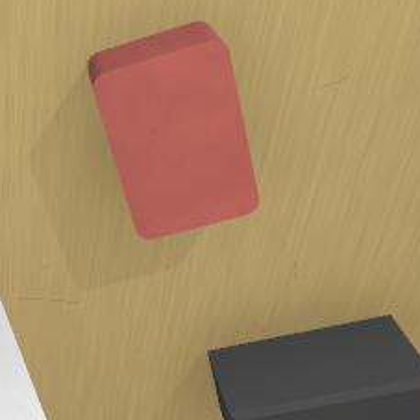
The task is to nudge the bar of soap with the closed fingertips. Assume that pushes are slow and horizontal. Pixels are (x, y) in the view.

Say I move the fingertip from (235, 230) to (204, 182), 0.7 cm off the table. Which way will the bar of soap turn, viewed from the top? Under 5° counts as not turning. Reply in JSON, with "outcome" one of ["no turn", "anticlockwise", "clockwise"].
{"outcome": "no turn"}
